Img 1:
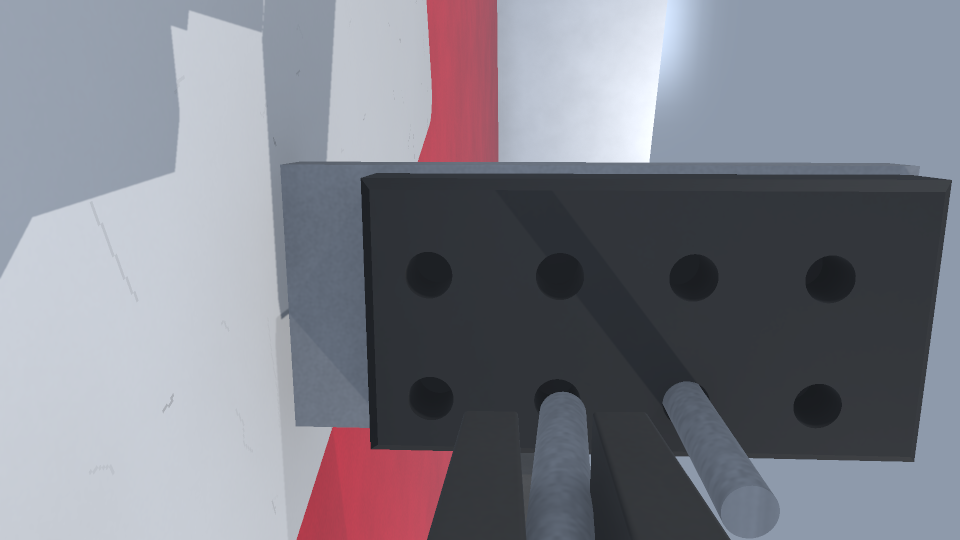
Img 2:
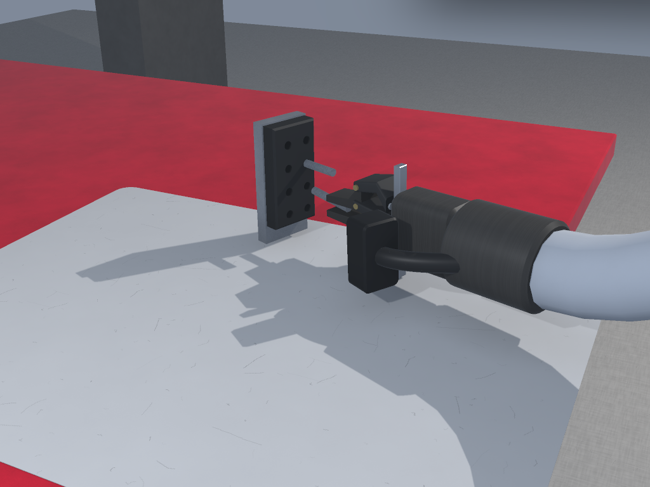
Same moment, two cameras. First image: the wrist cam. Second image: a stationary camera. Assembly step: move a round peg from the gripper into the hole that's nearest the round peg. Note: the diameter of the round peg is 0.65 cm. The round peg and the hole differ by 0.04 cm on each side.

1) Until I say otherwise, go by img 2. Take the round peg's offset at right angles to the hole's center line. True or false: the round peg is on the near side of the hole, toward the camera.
True
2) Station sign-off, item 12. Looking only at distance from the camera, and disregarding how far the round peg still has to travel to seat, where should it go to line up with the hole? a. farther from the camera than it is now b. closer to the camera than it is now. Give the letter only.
a
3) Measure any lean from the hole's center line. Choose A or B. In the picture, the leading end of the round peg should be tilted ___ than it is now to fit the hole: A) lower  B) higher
A
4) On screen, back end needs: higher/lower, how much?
Higher, 5°
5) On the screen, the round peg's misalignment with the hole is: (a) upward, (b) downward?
(b) downward
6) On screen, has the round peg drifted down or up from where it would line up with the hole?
Down
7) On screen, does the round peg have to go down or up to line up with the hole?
Up
